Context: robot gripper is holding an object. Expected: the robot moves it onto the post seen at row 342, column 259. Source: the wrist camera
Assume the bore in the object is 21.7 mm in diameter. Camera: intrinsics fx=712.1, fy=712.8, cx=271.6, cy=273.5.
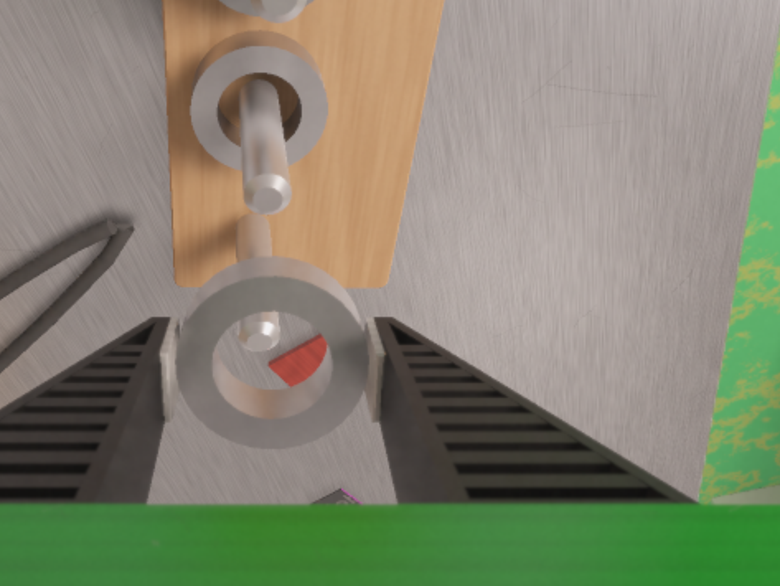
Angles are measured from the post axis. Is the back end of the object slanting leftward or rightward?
It slants leftward.
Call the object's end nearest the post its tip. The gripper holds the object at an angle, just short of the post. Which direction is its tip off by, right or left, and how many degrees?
Right, 2.3 degrees
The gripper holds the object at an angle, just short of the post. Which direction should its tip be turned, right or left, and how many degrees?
Left, 2.3 degrees
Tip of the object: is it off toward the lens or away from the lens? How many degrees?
Away from the lens, 18.6°
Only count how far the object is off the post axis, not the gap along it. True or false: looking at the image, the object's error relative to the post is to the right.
True
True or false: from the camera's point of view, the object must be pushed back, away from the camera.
True
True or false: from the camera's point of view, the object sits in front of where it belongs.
True
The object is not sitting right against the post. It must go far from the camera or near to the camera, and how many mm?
Far from the camera, by 26.8 mm.
